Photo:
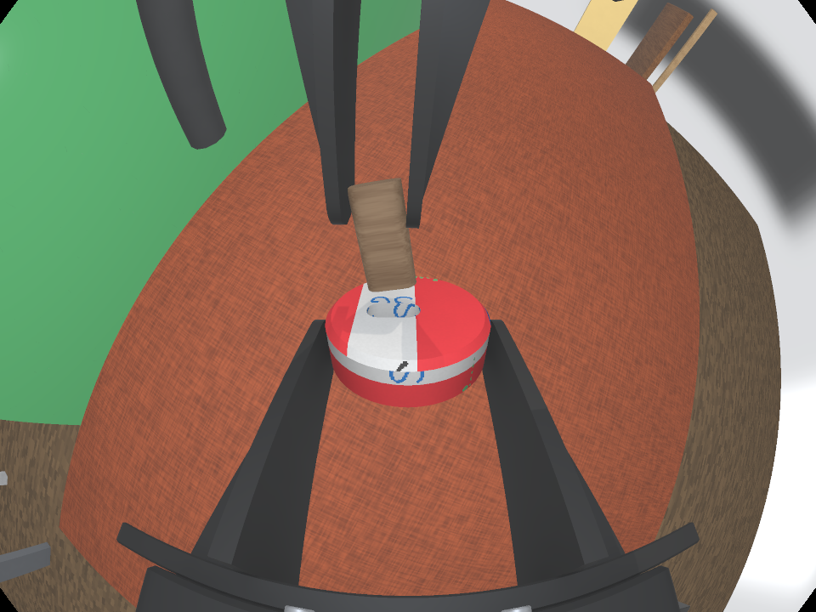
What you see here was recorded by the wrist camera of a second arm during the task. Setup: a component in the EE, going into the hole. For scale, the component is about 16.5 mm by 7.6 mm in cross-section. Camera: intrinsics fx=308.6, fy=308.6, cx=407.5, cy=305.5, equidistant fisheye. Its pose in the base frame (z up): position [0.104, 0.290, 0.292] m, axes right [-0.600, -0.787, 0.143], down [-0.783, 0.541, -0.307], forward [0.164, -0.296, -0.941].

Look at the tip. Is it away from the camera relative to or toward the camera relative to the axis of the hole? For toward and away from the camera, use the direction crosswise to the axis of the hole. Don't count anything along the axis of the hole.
Away
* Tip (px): (392,284)
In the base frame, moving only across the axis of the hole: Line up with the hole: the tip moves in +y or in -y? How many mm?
3 mm +y
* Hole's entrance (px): (393,310)
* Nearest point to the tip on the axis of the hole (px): (393,293)
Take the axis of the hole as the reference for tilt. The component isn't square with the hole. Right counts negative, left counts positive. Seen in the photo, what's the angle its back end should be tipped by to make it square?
-8°
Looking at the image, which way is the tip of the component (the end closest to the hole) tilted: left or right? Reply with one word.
right
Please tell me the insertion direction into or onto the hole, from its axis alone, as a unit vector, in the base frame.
[-0.59, 0.31, -0.75]
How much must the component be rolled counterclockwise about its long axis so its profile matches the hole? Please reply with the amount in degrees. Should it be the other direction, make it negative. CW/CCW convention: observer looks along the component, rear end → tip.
1
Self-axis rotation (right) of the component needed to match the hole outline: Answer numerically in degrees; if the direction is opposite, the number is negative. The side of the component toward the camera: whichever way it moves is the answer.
1
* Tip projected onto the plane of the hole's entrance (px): (392,300)
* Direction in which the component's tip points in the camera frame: [0.14, 0.85, 0.51]
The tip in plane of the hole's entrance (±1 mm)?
No
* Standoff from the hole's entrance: 6 mm
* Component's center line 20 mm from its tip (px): (381,228)
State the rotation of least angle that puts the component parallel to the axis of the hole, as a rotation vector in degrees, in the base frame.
[4, -4, -5]
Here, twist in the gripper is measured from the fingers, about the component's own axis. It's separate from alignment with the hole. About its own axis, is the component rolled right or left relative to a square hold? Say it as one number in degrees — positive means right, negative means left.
0
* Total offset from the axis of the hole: 6 mm
